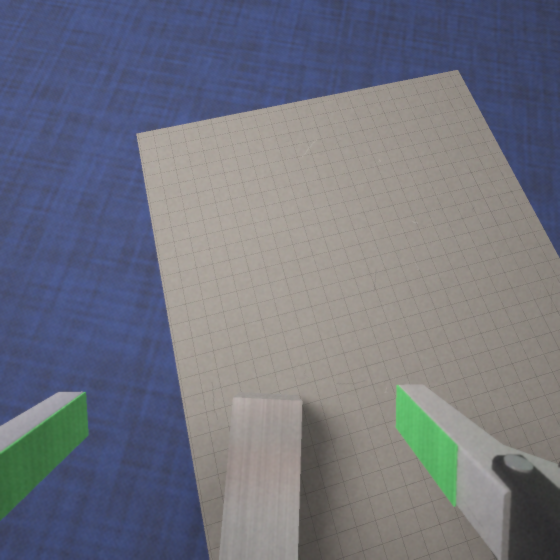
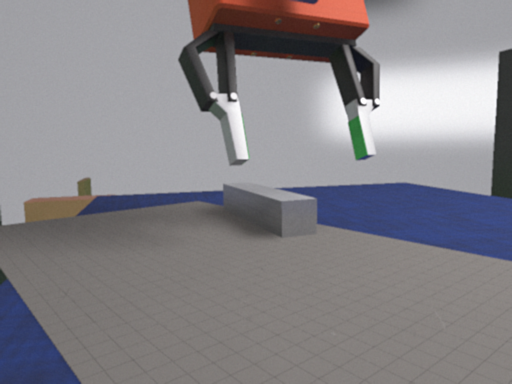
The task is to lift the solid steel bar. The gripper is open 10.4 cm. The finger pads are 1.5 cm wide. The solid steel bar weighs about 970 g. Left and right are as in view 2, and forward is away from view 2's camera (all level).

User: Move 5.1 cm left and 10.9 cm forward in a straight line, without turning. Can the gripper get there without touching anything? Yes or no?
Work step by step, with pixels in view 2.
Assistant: Path of the gripper's tip: [307, 159] to [244, 155]
Height above the table: 5.8 cm to 5.8 cm
Nothing is in the way.
Answer: Yes
